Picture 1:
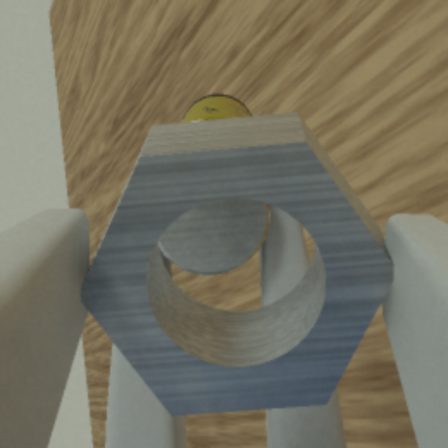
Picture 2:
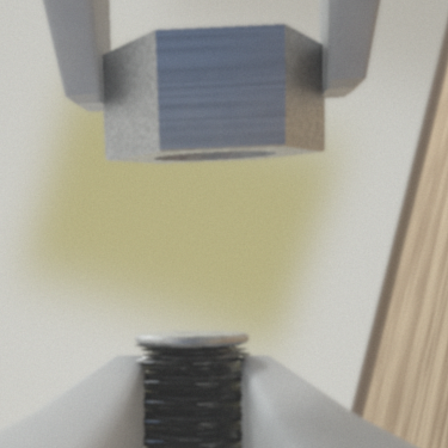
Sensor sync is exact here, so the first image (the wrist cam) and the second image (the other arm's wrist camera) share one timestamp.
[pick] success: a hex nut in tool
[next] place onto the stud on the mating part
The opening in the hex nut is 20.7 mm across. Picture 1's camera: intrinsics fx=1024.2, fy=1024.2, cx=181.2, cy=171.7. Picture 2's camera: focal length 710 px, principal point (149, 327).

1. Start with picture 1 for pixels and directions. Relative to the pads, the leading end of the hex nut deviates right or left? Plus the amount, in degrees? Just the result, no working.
0°
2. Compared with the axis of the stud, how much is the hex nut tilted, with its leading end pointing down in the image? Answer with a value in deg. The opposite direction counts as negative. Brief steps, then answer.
Leading end at (236, 237)
10 mm back along its center line: (236, 263)
If it were straight, that would be at (237, 253)
The difference has a component of 10.3 px down in the image
At about 8.08 px/mm, that's 10.3 / 8.08 = 1.3 mm
Its back end leans asin(1.3 / 10) = 7° that way, so its leading end points up in the image
Answer: -7
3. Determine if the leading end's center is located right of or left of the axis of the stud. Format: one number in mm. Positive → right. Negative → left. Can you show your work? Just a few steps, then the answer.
Leading end at (236, 237), stud at (209, 217)
Gap along the axis ≈ 29.9 mm
Pushed straight on, it lands at (234, 201)
Its miss has a component of 25.1 px right
Scale that way ≈ 6.25 px/mm
Offset = 25.1 / 6.25 = 4.0 mm
Answer: 4.0
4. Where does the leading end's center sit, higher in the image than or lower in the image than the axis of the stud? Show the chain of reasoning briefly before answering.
Leading end at (236, 237), stud at (209, 217)
Gap along the axis ≈ 29.9 mm
Pushed straight on, it lands at (234, 201)
Its miss has a component of 15.5 px up in the image
Scale that way ≈ 6.17 px/mm
Offset = 15.5 / 6.17 = 2.5 mm
Answer: Higher
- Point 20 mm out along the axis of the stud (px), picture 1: (207, 241)
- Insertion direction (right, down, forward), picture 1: [0.04, -0.13, 0.99]
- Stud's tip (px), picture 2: (191, 333)
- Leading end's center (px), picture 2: (214, 156)
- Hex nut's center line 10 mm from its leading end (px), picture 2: (213, 94)
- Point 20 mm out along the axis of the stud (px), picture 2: (190, 213)
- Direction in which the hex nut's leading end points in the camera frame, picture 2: [0.04, 0.98, 0.17]
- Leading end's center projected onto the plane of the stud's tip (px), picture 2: (216, 332)
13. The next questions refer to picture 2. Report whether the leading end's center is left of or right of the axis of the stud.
Right
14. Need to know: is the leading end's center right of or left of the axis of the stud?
Right
